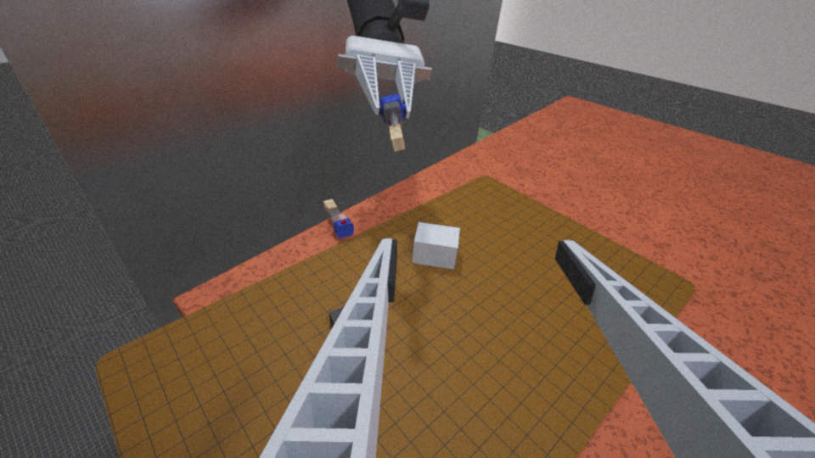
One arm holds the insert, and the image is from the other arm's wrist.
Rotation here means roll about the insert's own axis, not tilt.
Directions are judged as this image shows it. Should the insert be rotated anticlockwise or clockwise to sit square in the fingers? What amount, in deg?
Clockwise, 22 degrees
